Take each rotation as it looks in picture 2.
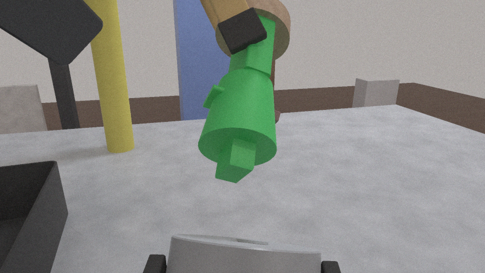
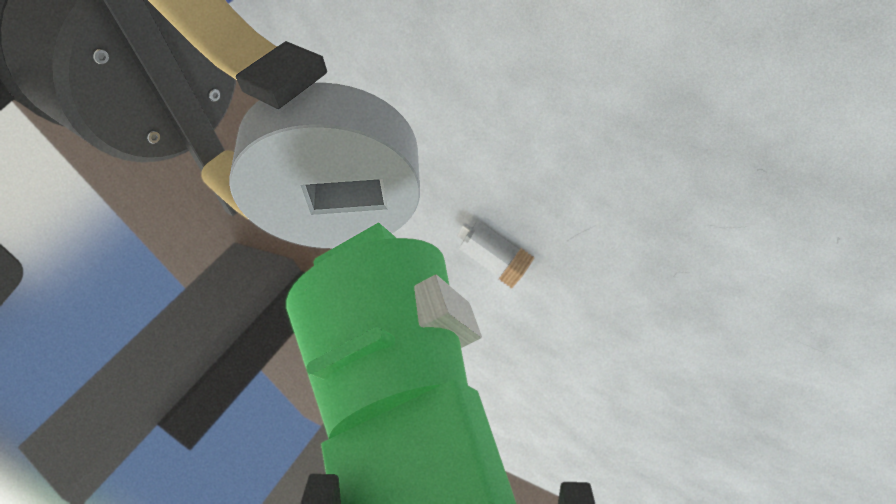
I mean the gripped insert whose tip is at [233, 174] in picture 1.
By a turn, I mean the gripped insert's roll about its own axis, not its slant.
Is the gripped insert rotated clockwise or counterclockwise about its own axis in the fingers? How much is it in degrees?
27 deg counterclockwise

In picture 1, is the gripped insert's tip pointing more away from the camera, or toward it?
toward
